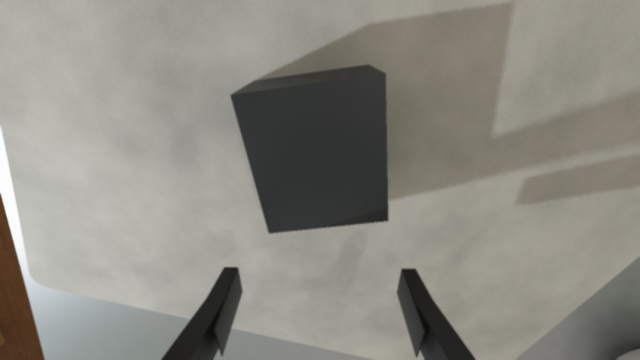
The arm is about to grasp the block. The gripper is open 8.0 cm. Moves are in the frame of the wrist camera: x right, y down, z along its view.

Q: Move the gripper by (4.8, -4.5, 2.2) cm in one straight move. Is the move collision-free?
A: No.

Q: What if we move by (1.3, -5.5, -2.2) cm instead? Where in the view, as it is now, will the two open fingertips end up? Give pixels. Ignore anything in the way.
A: (256, 170) and (445, 171)
